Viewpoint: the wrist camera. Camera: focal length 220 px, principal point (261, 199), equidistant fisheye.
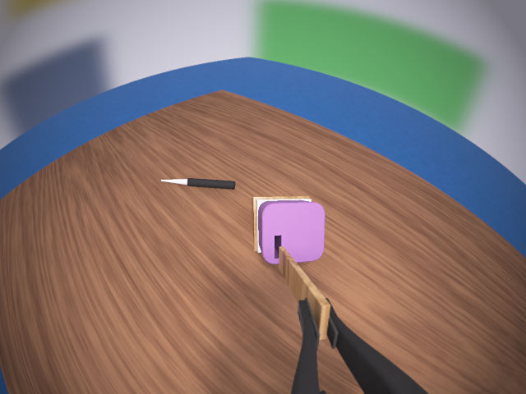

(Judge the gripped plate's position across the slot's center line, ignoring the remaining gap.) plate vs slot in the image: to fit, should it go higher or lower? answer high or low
high
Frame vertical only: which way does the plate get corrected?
Toward the top
